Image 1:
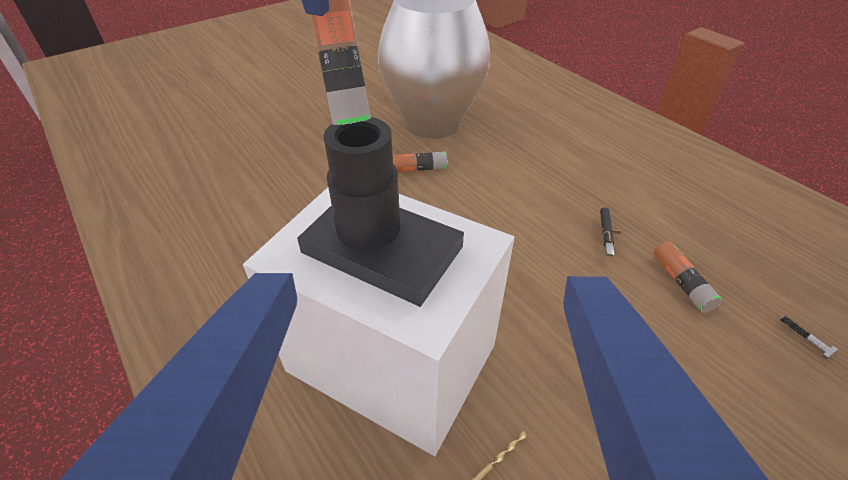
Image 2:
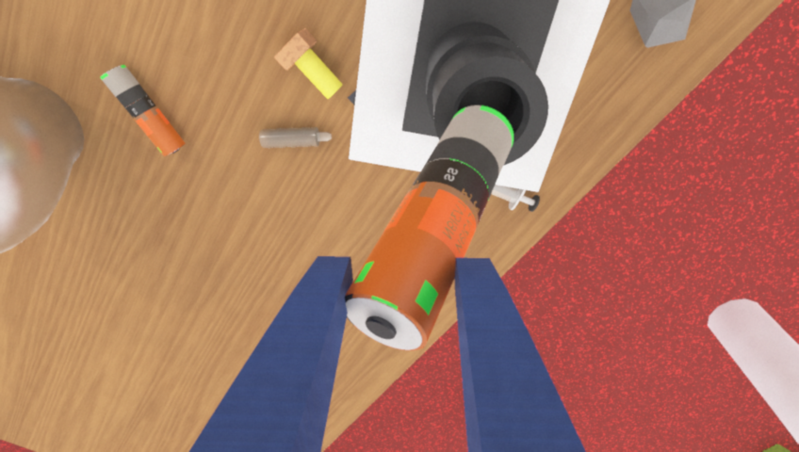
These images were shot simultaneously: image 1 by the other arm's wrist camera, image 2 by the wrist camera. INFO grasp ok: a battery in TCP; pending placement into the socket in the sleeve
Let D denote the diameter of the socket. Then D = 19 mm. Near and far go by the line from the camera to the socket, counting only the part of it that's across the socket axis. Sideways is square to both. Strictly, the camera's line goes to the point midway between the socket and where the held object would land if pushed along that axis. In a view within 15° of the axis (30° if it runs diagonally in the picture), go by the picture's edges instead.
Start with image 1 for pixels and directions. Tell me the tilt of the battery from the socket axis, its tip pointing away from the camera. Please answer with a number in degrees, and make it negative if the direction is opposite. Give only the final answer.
-27
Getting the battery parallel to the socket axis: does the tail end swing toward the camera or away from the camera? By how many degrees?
27° toward
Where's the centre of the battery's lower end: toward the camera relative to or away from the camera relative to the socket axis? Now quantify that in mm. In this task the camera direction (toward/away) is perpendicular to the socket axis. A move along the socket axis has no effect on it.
4 mm away
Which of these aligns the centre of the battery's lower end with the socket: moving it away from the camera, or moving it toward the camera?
Toward
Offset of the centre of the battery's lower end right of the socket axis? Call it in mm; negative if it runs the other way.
-2
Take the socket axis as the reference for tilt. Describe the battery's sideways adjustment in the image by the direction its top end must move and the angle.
Right, 4°
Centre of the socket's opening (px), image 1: [357, 133]
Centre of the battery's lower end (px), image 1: [352, 121]
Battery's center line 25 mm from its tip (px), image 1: [341, 66]
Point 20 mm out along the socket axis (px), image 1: [353, 95]
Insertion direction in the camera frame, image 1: [0.00, 0.70, 0.71]
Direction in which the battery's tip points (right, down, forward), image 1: [0.15, 0.94, 0.32]
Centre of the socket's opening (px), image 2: [490, 116]
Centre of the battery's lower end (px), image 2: [481, 133]
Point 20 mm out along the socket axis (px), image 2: [501, 140]
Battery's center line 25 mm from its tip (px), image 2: [451, 191]
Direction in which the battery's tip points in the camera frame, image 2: [0.41, -0.69, 0.59]
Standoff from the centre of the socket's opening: 4 mm
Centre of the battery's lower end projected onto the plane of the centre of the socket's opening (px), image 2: [479, 128]
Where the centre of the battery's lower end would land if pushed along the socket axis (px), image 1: [352, 129]
